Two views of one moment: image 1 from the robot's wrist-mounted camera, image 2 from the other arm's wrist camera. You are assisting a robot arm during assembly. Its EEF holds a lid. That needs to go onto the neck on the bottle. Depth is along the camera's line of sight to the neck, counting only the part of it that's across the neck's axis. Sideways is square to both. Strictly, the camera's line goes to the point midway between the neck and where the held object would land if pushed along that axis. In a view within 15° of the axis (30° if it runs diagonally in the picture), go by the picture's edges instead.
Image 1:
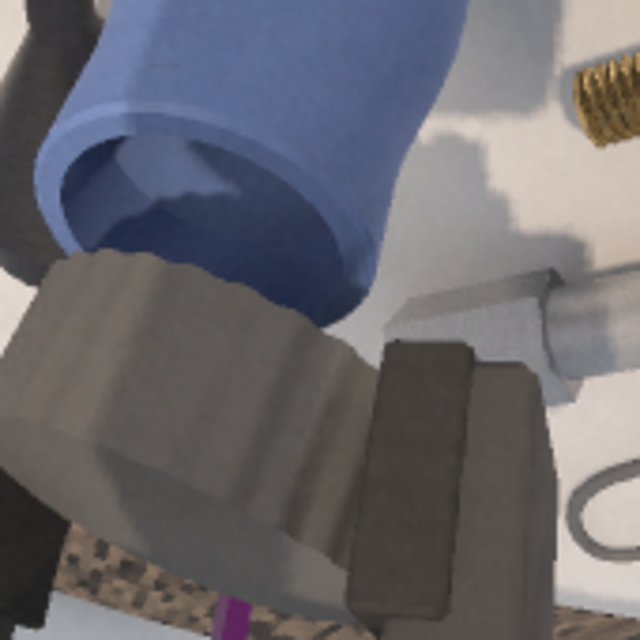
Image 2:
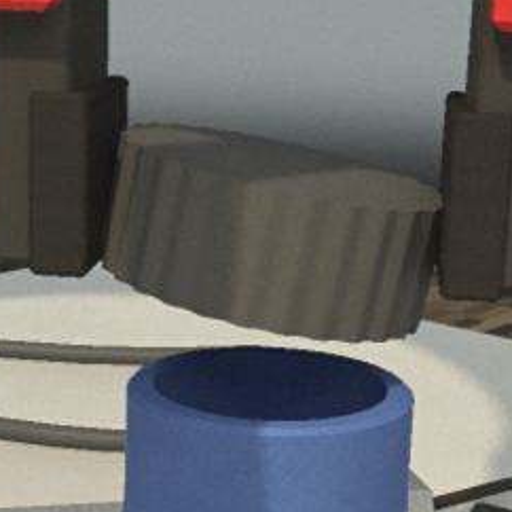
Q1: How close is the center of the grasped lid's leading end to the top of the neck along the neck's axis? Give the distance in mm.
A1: 9.0 mm
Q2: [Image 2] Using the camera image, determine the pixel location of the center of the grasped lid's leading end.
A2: [259, 287]
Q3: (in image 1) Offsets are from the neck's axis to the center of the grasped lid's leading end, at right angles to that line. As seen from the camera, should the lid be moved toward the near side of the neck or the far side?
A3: near
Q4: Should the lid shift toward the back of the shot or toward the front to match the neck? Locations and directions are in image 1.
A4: Toward the front
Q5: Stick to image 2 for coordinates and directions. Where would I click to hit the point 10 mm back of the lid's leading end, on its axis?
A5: [277, 206]
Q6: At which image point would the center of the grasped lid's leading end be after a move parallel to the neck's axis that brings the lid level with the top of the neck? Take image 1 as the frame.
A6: [254, 303]
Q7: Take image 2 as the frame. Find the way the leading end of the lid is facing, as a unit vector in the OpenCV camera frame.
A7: [-0.21, 0.94, 0.28]
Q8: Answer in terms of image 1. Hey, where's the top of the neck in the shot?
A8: [197, 242]
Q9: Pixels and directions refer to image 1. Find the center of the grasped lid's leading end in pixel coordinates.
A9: [232, 385]
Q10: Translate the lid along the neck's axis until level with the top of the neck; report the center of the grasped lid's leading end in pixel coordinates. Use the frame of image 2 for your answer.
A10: [256, 360]
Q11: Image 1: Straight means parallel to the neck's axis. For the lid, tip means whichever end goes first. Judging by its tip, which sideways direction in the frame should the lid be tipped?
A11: Left
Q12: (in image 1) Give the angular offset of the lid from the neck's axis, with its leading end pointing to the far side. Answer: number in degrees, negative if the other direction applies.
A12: -6
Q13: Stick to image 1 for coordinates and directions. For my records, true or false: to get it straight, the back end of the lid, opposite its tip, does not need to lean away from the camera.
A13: True
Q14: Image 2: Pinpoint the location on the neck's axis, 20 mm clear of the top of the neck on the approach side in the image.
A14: [277, 210]
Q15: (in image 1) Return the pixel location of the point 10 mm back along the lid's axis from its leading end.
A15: [190, 483]
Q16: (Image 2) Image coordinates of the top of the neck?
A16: [270, 383]
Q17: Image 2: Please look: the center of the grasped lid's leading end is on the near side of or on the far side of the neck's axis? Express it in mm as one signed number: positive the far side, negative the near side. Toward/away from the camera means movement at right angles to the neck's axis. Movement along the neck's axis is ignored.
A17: 9.4
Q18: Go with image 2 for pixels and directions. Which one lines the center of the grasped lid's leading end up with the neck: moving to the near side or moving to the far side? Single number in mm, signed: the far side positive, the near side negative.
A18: -9.4
